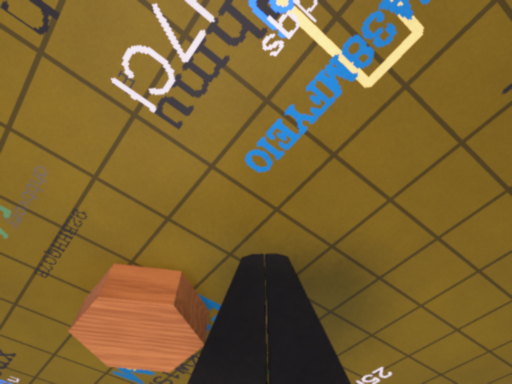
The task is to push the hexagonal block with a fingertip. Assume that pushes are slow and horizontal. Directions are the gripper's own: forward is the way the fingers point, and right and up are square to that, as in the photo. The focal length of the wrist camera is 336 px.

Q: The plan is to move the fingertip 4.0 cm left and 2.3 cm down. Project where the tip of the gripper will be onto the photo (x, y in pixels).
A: (157, 305)

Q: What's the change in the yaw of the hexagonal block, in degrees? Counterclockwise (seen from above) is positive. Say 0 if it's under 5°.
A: 16
